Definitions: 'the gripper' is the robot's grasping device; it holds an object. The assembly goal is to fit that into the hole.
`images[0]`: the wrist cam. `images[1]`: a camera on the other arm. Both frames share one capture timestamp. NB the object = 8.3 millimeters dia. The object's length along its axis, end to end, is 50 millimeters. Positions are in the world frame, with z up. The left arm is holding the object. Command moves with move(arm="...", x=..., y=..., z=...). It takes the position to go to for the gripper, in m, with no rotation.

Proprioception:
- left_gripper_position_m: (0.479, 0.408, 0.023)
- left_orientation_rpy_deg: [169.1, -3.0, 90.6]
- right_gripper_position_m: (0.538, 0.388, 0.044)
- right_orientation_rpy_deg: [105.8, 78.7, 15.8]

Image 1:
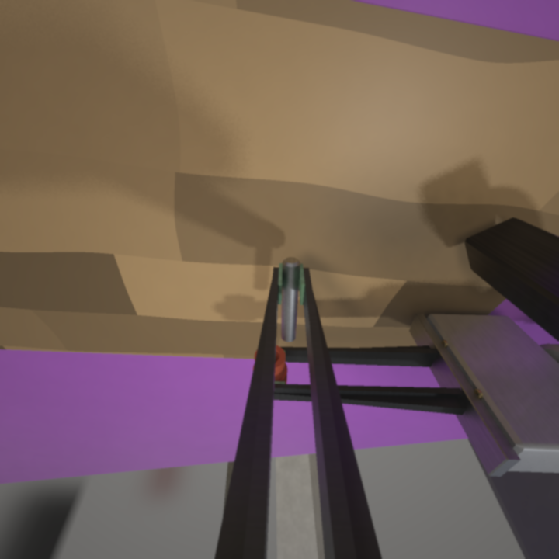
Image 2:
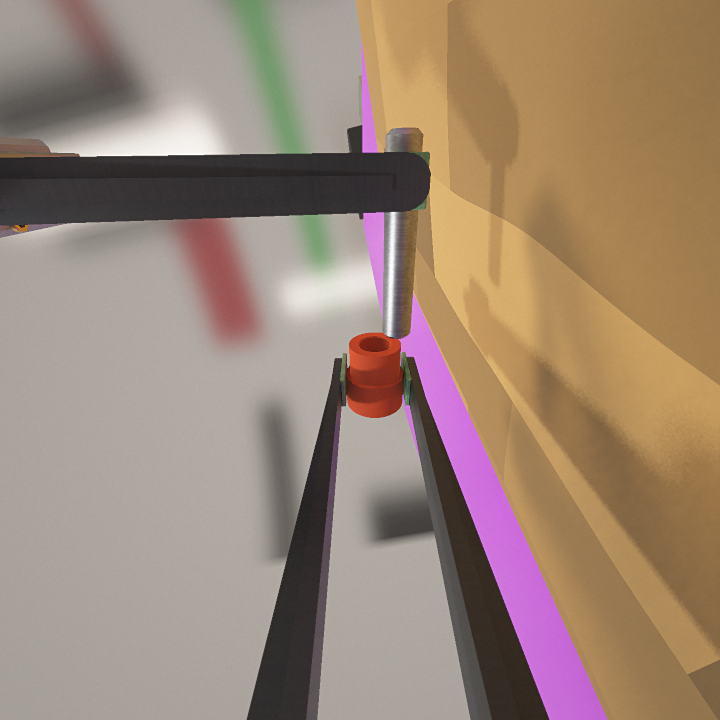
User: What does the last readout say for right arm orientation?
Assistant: [105.8, 78.7, 15.8]
